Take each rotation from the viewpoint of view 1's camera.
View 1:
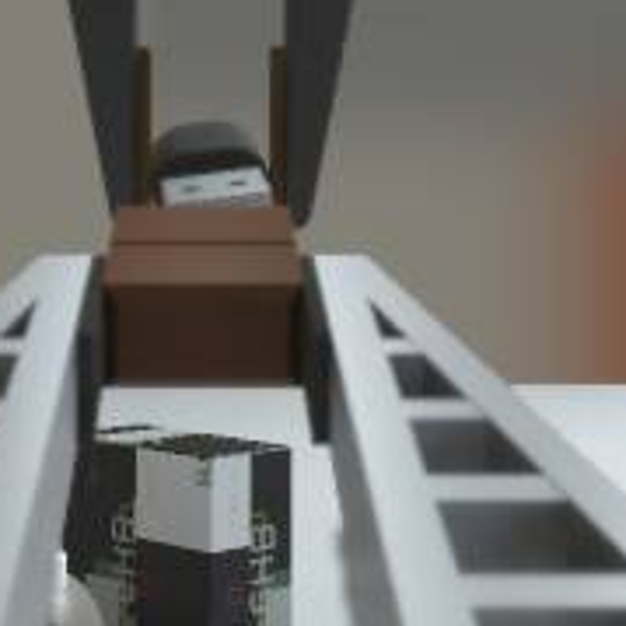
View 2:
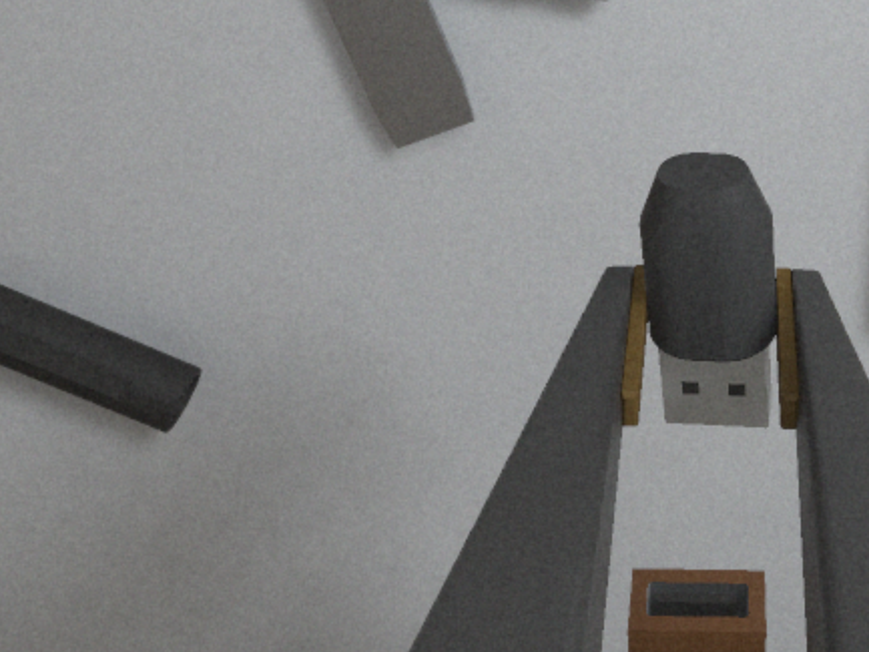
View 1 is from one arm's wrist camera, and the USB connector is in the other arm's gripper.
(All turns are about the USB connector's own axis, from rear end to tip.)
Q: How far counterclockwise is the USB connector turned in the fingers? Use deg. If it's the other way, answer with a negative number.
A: 7
